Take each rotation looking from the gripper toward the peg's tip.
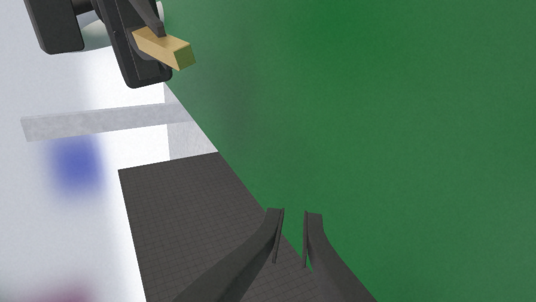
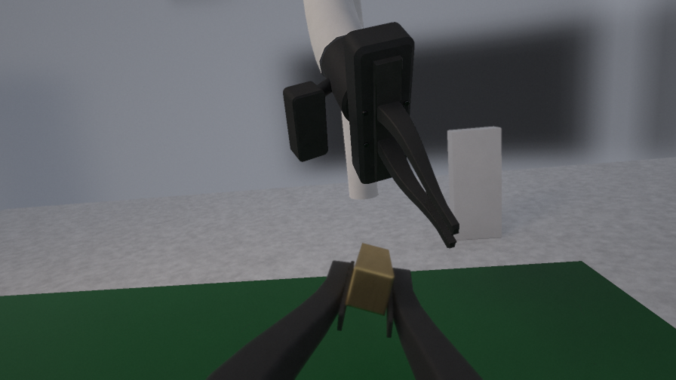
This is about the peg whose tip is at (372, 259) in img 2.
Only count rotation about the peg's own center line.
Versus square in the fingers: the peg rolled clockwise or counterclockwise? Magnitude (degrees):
clockwise, 8°
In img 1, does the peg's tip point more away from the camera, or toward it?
toward
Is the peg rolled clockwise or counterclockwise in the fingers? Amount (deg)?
clockwise, 8°
